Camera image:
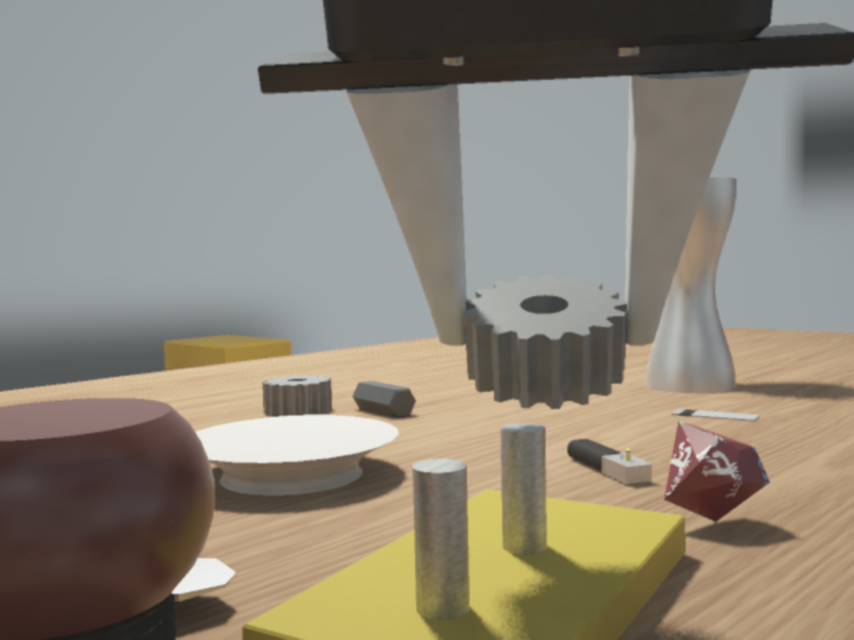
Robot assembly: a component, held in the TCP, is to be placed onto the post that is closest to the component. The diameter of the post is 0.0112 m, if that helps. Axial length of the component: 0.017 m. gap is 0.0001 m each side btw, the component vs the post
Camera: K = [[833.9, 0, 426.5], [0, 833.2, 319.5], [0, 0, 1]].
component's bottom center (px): (545, 369)
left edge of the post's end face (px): (500, 427)
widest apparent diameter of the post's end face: 45 px
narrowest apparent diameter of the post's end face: 9 px
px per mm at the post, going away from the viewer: 0.8
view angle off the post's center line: 78.3°
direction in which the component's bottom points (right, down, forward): [0.07, 0.91, 0.41]
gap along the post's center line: 14.3 mm
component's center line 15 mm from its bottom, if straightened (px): (544, 308)
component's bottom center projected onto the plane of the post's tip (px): (546, 427)

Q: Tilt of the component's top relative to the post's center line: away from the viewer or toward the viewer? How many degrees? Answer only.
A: toward, 20.1°

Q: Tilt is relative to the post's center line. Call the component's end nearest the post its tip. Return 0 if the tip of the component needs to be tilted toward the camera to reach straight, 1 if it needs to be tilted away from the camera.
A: 0

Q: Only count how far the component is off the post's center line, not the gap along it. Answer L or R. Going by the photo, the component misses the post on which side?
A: R

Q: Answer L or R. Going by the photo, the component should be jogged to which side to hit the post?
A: L
